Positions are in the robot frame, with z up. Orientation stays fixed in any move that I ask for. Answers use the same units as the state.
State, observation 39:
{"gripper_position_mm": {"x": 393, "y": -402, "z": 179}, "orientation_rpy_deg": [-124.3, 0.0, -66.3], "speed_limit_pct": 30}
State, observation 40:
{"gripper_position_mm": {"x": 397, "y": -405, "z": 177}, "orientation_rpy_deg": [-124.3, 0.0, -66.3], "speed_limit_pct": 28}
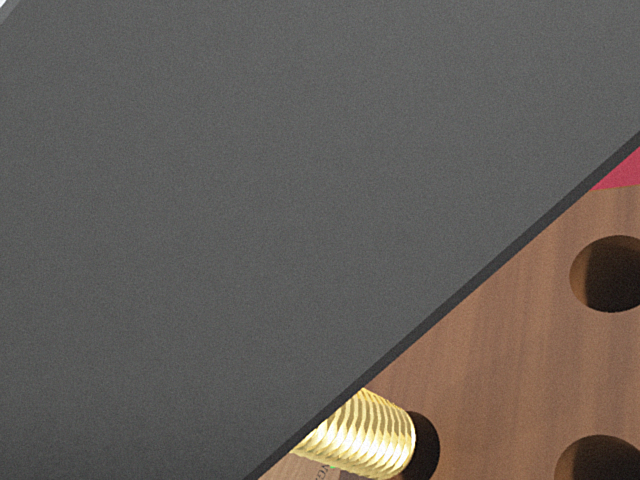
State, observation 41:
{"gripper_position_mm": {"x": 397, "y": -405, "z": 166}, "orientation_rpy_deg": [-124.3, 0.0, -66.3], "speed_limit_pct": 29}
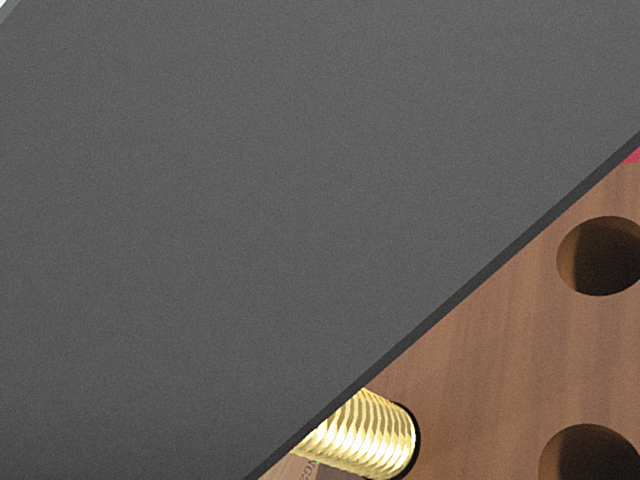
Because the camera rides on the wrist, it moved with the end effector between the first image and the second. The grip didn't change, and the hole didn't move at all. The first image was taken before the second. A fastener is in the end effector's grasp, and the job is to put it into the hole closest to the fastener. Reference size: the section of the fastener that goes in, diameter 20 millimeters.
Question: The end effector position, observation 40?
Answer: {"x": 397, "y": -405, "z": 177}

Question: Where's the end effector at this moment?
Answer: {"x": 397, "y": -405, "z": 166}
